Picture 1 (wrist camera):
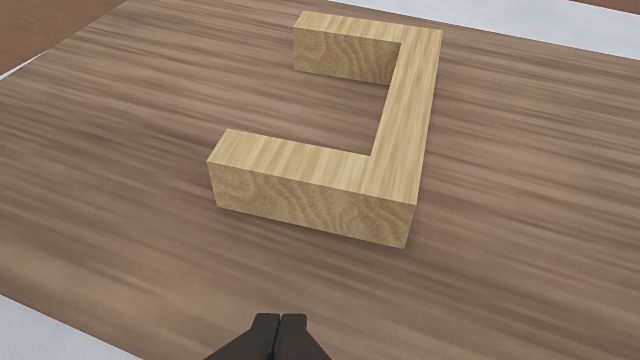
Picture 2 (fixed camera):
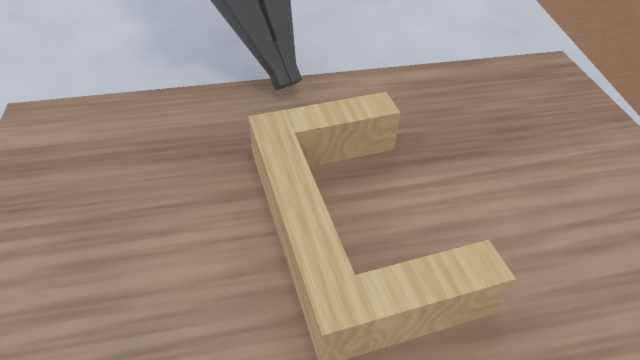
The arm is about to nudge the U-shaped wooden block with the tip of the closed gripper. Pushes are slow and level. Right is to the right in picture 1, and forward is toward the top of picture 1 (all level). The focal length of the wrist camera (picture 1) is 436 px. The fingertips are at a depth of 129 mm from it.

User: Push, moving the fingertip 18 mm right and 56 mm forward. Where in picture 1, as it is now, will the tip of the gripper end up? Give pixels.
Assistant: (336, 190)

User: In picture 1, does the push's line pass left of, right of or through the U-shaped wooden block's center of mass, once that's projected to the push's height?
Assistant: Through it

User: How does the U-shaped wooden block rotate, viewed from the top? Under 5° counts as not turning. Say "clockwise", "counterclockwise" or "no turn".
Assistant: no turn
